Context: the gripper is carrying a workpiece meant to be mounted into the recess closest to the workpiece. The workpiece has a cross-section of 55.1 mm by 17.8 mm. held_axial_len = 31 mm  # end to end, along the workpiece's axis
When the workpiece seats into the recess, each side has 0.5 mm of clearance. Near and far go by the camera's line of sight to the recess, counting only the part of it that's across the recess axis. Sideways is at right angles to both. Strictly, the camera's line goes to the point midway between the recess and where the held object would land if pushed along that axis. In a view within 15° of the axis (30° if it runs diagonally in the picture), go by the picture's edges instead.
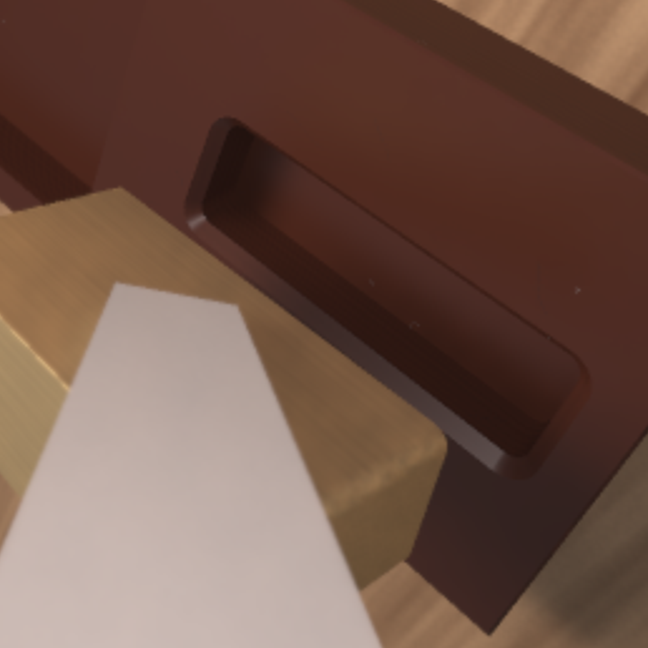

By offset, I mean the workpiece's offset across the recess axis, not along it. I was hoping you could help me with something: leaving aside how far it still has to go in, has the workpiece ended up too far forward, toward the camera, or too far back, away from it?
back

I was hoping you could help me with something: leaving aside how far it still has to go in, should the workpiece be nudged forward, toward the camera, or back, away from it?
forward

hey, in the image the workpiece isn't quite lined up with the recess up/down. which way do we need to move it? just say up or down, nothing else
down

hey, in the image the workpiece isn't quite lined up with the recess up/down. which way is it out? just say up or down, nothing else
up

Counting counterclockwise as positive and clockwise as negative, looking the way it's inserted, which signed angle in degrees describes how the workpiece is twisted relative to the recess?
10°

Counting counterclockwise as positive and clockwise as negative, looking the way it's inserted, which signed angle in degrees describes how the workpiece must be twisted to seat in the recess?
-10°

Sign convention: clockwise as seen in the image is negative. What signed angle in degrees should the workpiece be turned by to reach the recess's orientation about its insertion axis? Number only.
-10

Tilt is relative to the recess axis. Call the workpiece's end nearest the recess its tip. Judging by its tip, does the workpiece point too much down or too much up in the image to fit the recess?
down
